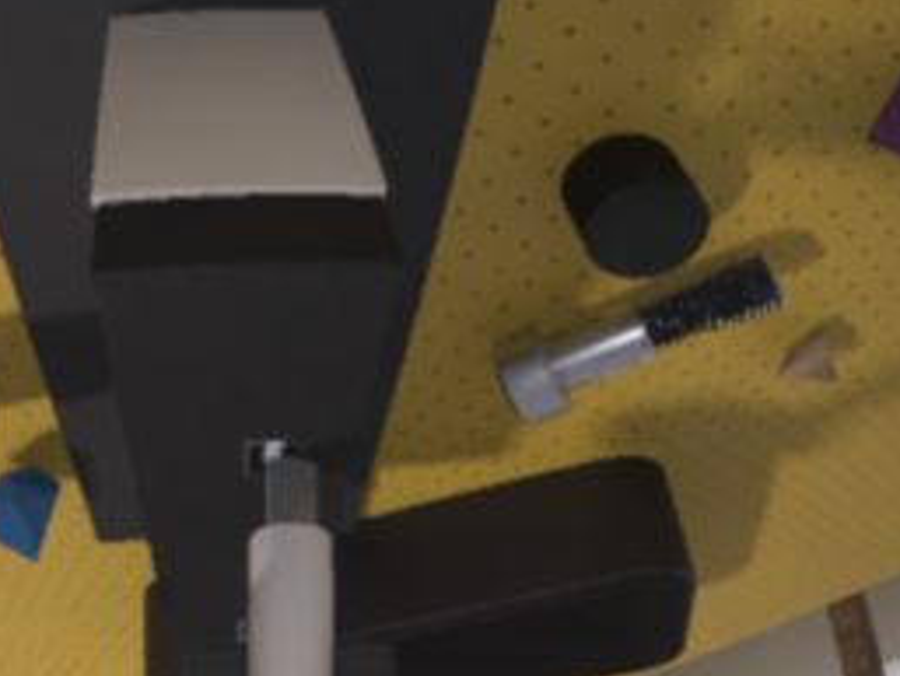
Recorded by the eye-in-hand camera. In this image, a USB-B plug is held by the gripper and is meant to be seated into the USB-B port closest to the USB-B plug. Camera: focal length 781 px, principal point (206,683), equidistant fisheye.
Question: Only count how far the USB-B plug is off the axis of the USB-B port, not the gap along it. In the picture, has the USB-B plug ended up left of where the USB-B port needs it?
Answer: No
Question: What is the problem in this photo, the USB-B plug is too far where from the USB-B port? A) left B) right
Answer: B
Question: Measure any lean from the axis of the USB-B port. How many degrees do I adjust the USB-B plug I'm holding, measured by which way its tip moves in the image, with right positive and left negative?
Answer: -5°
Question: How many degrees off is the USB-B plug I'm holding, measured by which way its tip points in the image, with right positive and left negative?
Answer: 5°
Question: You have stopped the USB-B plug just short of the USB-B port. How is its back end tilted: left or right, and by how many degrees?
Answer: Left, 5°
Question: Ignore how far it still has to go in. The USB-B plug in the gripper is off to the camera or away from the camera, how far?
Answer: Away from the camera, 3.1 mm.
